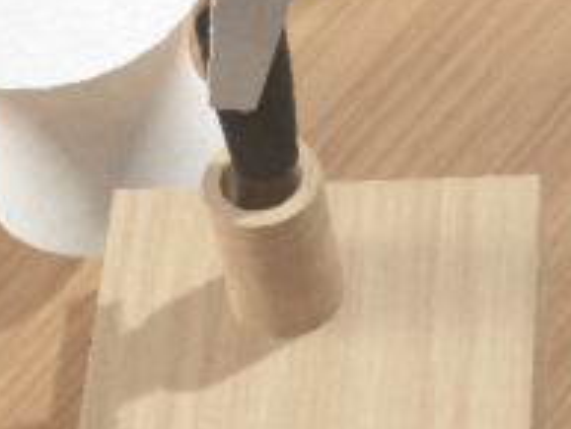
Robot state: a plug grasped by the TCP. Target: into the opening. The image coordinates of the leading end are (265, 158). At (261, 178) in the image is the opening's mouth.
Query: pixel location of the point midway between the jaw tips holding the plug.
(231, 50)
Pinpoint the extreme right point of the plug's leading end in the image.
(298, 151)
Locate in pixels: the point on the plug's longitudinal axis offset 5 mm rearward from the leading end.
(261, 134)
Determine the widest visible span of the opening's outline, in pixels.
84 px
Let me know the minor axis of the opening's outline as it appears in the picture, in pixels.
64 px
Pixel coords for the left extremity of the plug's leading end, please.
(233, 166)
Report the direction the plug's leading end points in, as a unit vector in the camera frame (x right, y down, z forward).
[0.06, 0.80, 0.59]
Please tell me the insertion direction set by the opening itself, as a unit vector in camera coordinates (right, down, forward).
[0.05, 0.69, 0.73]
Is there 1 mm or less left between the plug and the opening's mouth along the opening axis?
No
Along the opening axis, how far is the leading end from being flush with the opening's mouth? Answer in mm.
4.6 mm
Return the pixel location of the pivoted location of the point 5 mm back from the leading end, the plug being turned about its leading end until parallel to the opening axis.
(260, 138)
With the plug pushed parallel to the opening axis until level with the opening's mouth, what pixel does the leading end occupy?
(270, 177)
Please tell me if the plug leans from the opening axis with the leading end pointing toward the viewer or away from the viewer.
Toward
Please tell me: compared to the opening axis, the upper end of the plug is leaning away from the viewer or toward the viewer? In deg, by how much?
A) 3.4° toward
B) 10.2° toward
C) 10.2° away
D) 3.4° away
C
